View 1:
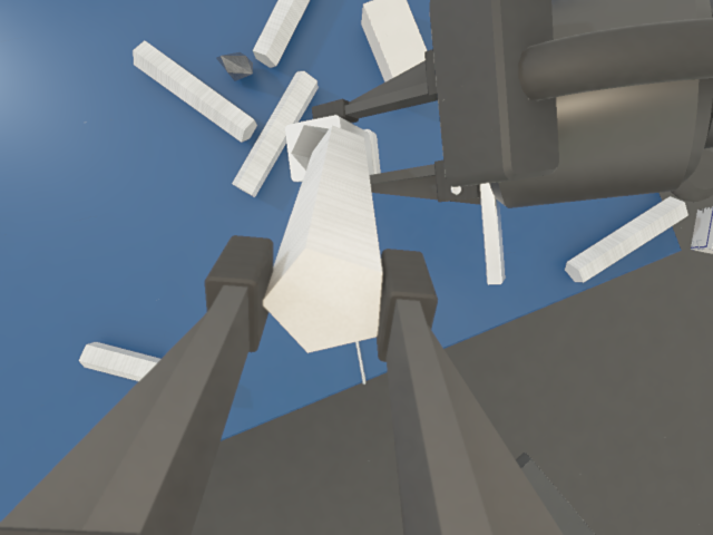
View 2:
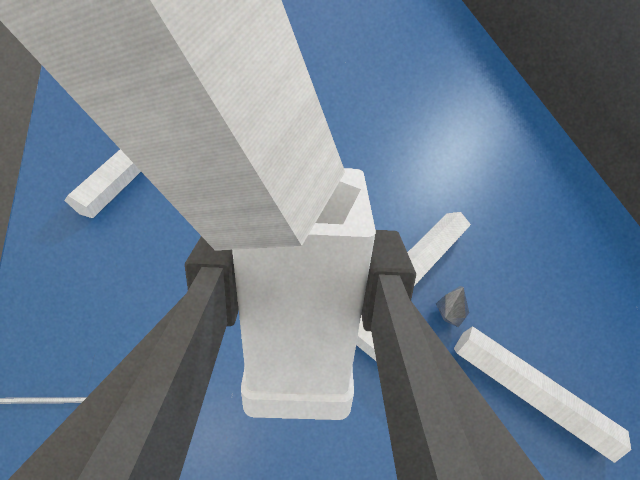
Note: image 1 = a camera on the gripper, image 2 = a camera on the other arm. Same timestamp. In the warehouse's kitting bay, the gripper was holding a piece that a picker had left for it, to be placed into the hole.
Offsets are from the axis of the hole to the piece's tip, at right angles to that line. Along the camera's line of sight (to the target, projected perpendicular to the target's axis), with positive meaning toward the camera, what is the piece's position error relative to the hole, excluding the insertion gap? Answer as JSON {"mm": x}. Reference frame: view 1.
{"mm": 15.4}
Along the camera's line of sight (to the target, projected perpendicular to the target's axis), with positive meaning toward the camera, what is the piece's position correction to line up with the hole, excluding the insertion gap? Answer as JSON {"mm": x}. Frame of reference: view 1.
{"mm": -15.4}
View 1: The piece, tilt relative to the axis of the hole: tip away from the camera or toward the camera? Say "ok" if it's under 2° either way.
Away
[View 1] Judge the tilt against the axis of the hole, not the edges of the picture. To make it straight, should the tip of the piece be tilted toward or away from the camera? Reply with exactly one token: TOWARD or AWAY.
TOWARD
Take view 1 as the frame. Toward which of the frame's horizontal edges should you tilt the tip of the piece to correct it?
Toward the bottom edge
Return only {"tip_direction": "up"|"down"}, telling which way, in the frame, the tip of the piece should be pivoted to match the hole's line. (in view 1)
{"tip_direction": "down"}
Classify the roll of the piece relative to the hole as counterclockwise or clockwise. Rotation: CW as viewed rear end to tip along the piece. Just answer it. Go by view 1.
Clockwise
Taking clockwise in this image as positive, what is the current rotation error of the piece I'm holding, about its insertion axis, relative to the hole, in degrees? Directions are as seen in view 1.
+12.1°
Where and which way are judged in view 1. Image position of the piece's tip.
(340, 153)
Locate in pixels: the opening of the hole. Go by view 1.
(314, 149)
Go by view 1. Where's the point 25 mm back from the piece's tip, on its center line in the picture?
(339, 169)
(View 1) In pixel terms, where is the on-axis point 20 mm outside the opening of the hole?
(295, 143)
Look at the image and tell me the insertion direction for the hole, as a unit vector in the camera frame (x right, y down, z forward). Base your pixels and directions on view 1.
[0.30, -0.15, 0.94]
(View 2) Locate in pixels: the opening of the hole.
(305, 195)
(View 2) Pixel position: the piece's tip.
(272, 197)
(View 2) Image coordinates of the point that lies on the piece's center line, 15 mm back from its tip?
(223, 117)
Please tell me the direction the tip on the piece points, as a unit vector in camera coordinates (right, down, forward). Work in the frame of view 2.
[0.32, 0.59, 0.75]
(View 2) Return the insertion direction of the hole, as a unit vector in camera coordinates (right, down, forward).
[-0.05, 0.81, 0.59]
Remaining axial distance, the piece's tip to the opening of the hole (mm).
7.7 mm
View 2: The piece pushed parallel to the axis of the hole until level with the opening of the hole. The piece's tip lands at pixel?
(273, 237)
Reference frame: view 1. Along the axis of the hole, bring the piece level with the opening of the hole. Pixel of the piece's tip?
(346, 155)
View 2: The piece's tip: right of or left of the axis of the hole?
Left
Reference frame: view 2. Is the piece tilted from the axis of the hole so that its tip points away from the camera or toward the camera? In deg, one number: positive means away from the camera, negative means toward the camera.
14.7
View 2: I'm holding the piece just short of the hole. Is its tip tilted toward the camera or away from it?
Away from the camera.
